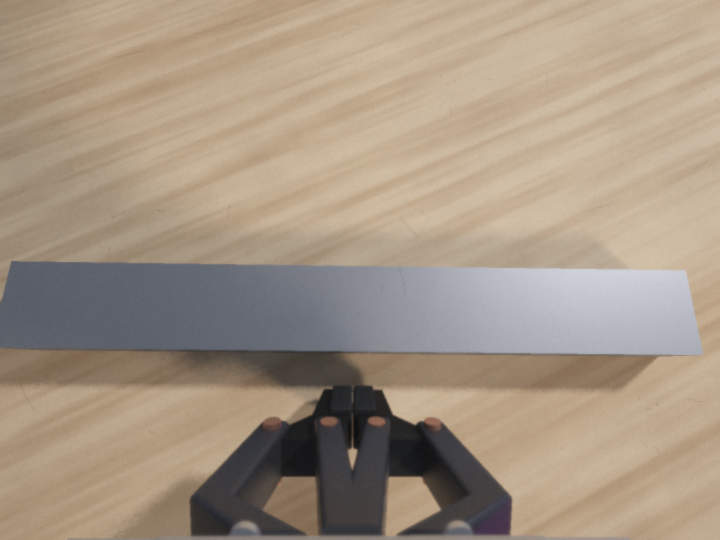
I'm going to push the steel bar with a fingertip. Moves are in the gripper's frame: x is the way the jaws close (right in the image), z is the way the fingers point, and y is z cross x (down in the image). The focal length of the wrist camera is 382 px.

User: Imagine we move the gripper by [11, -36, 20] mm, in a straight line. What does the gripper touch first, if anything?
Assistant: The steel bar
